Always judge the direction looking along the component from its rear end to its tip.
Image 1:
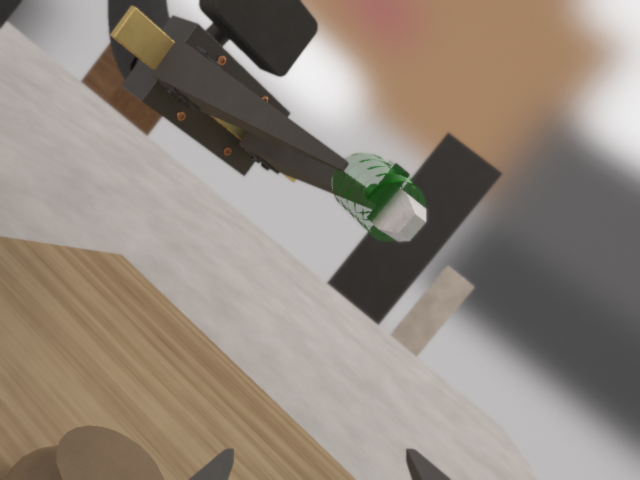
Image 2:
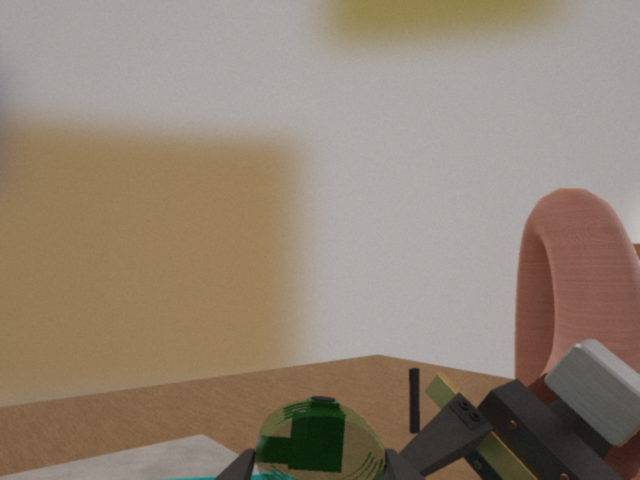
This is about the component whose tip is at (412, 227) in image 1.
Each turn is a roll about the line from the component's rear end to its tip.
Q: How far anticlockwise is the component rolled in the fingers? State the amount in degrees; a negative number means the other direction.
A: -5
